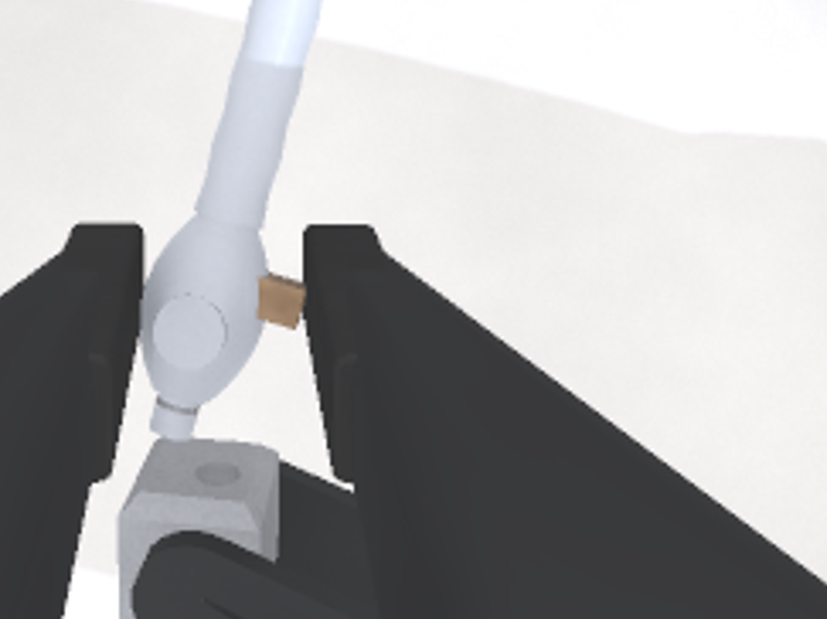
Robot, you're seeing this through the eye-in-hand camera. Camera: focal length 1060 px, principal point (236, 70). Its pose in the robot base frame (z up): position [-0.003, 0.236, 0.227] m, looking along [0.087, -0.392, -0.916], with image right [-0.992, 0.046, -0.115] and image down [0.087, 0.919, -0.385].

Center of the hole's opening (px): (217, 473)
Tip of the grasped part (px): (170, 432)
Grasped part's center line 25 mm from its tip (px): (223, 234)
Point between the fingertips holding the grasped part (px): (223, 269)
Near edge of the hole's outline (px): (218, 486)
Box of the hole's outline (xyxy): [195, 461, 239, 485]
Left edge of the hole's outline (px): (195, 474)
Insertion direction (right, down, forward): [-0.01, 0.99, 0.16]
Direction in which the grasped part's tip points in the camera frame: [-0.26, 0.96, -0.05]
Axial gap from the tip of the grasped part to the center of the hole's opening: 7.8 mm
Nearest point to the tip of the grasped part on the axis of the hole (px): (217, 416)
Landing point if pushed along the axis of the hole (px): (170, 490)
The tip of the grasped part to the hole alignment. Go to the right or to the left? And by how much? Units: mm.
6.0 mm right
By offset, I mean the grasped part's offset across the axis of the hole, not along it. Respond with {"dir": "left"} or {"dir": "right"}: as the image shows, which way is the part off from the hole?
{"dir": "left"}
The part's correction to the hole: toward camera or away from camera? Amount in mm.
Away from camera, 3.8 mm.
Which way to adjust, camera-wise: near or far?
Far.
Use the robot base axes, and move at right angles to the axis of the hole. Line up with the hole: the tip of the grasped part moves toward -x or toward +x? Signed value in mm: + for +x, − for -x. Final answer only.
-5.5
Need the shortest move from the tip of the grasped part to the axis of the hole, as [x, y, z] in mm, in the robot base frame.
[-5.5, -1.8, -4.0]
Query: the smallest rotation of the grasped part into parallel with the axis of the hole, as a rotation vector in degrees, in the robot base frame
[-13, 9, 11]
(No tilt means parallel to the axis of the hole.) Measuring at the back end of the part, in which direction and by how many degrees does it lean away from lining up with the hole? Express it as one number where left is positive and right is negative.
-15°
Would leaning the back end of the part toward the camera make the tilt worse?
No
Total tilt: 19°
